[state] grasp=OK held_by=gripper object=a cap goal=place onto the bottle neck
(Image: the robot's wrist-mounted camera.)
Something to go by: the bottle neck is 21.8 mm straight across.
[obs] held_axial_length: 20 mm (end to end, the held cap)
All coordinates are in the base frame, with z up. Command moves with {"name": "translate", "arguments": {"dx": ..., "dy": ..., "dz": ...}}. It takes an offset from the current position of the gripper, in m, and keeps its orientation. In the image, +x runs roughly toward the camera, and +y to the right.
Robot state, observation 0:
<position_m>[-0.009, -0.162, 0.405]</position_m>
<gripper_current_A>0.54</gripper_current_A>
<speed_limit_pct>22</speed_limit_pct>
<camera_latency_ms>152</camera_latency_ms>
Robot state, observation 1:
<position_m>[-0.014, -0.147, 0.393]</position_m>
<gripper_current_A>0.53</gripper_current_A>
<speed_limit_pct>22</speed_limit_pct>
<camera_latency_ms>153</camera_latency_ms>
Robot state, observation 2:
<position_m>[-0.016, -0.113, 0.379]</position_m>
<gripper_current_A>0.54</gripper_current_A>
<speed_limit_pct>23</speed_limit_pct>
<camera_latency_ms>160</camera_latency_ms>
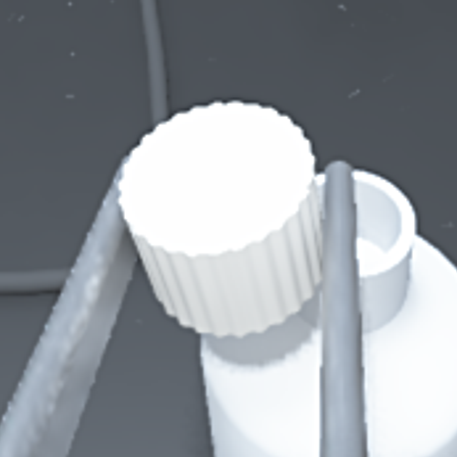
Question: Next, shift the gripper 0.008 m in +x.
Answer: {"name": "translate", "arguments": {"dx": 0.008, "dy": 0.000, "dz": 0.000}}
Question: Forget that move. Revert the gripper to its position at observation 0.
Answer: {"name": "translate", "arguments": {"dx": 0.007, "dy": -0.049, "dz": 0.026}}
